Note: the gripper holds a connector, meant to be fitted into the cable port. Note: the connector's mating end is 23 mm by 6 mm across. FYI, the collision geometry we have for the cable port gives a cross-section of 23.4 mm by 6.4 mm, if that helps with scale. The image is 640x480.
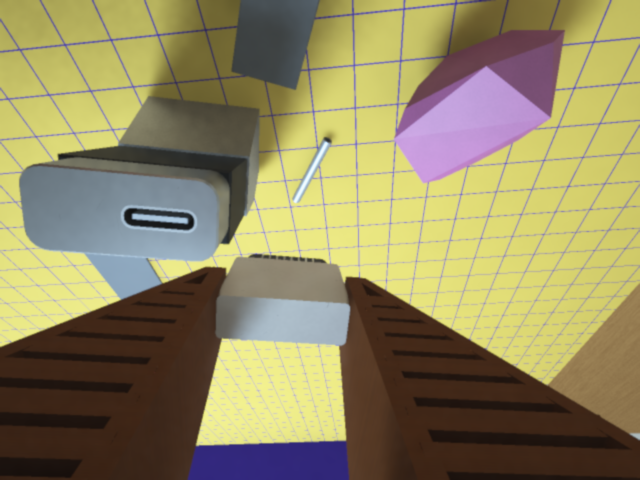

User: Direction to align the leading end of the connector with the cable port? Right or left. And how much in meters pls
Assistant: 0.0438 m left

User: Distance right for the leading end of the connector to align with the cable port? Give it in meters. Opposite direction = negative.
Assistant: -0.0438

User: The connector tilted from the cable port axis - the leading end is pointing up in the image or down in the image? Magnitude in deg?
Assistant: 1° down

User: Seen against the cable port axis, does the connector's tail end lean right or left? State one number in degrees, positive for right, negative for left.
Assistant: -1

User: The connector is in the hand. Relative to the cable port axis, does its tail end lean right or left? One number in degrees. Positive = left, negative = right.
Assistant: 1

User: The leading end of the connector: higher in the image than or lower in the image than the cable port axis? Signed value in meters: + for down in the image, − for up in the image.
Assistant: 0.0070

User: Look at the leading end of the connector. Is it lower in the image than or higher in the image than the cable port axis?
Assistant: Lower

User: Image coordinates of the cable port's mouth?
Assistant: (159, 219)

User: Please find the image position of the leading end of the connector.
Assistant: (287, 266)

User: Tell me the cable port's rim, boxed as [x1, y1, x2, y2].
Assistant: [123, 207, 194, 230]

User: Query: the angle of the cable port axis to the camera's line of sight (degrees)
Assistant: 24

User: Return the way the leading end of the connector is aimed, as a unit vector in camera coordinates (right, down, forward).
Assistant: [-0.05, -0.26, 0.96]

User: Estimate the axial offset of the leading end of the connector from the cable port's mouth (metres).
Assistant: 0.0289

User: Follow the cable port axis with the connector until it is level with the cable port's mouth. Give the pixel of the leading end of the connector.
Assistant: (288, 236)

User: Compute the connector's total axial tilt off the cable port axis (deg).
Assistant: 2
